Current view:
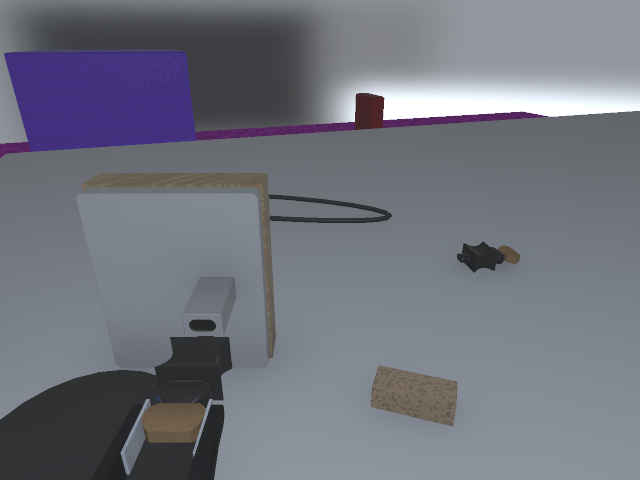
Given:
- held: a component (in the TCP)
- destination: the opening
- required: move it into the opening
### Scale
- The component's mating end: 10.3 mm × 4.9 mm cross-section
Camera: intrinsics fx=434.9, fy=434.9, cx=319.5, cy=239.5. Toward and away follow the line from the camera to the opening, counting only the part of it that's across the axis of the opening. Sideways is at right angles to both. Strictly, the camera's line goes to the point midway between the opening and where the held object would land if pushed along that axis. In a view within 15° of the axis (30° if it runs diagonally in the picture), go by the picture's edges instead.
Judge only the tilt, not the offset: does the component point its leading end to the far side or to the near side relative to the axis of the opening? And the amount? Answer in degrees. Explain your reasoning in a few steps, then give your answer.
Leading end at [206, 340]
30 mm back along its center line: [185, 394]
If it were straight, that would be at [185, 394]
The difference has a component of 0.0 px to the far side
At about 2.16 px/mm, that's 0.0 / 2.16 = 0.0 mm
Its rear end leans asin(0.0 / 30) = 0° that way
Final answer: 0 degrees

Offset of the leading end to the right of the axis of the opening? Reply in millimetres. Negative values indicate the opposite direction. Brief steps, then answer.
Leading end at [206, 340], opening at [202, 325]
Gap along the axis ≈ 10.0 mm
Pushed straight in, it lands at [211, 326]
Its miss has a component of 8.9 px right
Scale that way ≈ 2.34 px/mm
Offset = 8.9 / 2.34 = 3.8 mm
Final answer: 3.8
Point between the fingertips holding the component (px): [181, 408]
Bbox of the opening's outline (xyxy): [190, 320, 214, 330]
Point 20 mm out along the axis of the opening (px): [189, 355]
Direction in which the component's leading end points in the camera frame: [0.00, -0.41, 0.91]
